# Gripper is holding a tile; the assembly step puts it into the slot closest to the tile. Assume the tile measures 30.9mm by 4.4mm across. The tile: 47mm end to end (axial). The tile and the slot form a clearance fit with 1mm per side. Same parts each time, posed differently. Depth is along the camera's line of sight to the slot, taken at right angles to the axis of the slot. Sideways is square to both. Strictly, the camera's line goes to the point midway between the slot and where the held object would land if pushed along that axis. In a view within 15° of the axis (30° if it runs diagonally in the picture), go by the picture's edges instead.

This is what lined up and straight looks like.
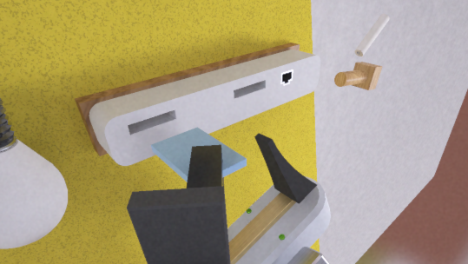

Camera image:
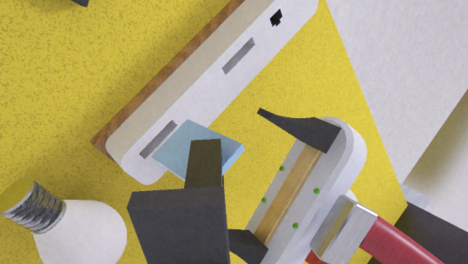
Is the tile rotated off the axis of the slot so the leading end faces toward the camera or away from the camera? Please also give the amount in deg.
1° toward

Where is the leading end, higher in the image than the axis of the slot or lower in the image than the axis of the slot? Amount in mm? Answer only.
5 mm higher

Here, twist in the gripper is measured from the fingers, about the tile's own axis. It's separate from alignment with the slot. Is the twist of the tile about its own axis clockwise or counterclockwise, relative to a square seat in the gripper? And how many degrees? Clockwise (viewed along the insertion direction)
25° counterclockwise

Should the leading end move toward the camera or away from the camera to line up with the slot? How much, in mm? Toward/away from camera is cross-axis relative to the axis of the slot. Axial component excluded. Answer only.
15 mm away
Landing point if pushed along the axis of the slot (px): (148, 122)
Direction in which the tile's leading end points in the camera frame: [-0.70, -0.39, 0.60]
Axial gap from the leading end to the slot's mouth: 31 mm
